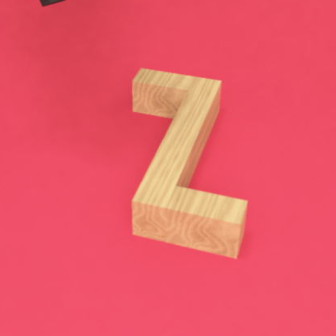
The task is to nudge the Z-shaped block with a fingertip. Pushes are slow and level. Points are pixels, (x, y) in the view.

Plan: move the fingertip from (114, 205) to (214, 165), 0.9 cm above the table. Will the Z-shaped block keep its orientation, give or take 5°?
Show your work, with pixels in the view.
In the view, it goes mostly right.
The center of mass is at (181, 149).
The push's line passes below the center of mass.
Pushing right, below the center of mass, turns it counterclockwise.
Answer: No
